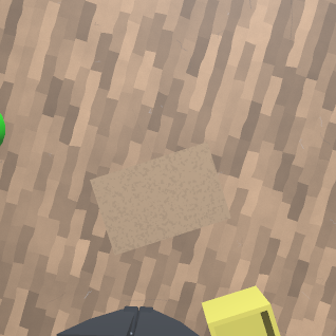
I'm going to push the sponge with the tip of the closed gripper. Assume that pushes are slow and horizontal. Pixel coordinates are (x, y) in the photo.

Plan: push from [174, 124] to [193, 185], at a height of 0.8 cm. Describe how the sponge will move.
It slides, and turns clockwise by about 30° (seen from above).
